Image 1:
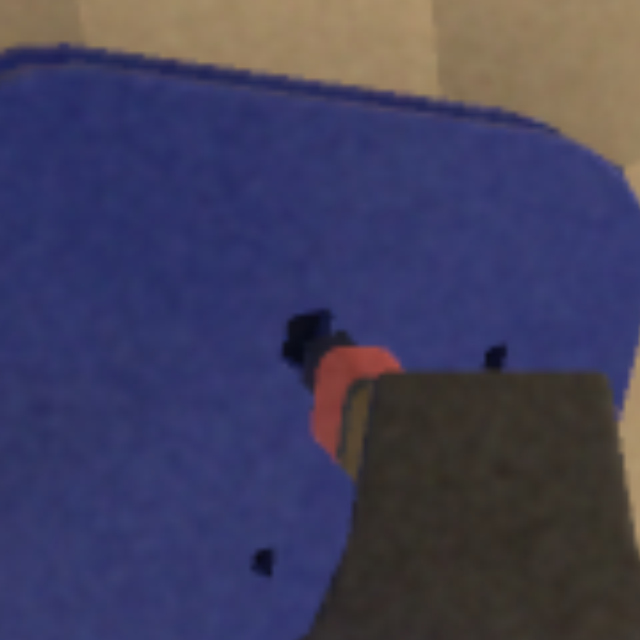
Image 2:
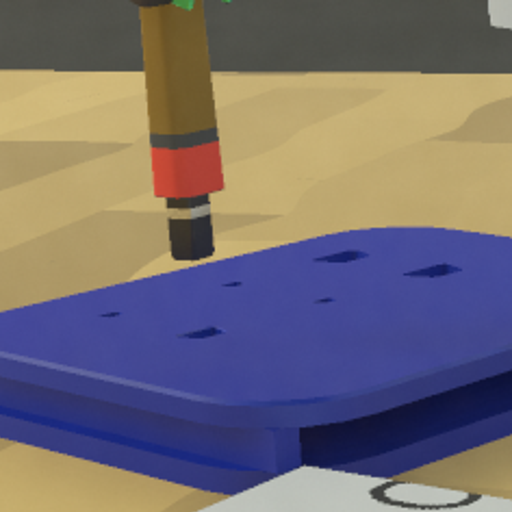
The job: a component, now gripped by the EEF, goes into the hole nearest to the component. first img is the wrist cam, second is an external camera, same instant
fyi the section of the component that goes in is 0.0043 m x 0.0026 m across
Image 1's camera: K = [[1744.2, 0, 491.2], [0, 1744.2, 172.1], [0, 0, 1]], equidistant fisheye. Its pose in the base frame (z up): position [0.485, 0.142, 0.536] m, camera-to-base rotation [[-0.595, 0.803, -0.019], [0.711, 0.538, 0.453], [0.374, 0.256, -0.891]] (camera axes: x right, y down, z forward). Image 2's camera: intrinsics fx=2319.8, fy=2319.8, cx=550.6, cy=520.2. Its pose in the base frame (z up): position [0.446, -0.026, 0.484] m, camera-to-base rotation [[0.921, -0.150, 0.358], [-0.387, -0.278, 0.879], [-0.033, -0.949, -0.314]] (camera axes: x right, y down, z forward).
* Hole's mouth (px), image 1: (306, 343)
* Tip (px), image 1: (321, 360)
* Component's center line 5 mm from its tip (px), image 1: (345, 388)
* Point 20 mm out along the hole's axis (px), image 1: (404, 462)
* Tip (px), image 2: (196, 257)
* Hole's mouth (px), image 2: (203, 332)
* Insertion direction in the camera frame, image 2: [0.03, 0.95, 0.31]
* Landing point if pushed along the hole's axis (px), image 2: (202, 338)
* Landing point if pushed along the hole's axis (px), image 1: (286, 318)
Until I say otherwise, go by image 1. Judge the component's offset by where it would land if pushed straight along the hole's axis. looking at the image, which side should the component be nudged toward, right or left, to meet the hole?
right
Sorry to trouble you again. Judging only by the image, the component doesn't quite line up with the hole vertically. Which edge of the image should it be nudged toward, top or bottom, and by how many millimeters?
Bottom, 2.0 mm
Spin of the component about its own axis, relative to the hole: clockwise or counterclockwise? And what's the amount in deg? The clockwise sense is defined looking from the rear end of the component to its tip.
4° counterclockwise
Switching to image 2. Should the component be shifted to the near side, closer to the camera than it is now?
No
